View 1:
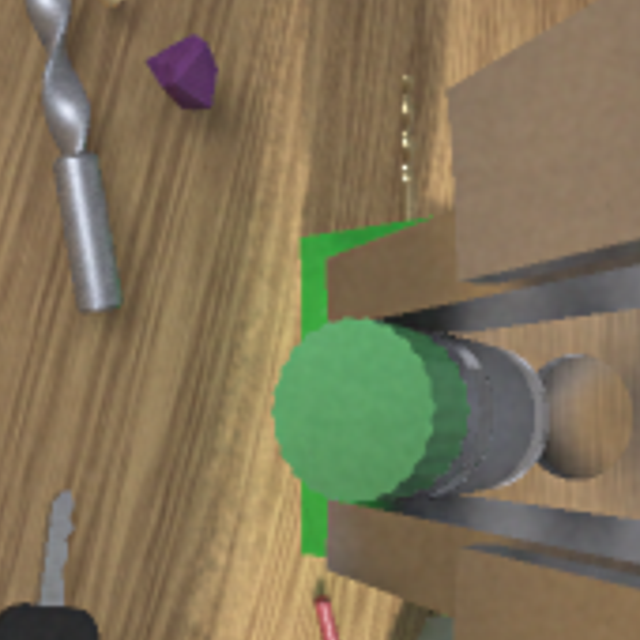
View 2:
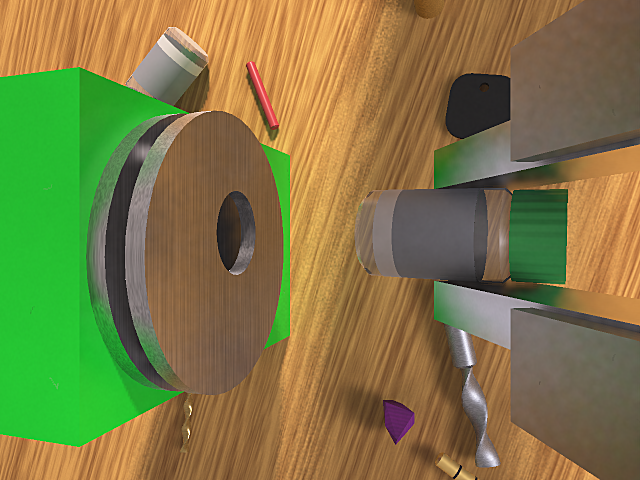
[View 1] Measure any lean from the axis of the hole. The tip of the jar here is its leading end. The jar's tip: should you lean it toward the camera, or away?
toward
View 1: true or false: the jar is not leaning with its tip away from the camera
false
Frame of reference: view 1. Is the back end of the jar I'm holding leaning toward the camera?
Yes.
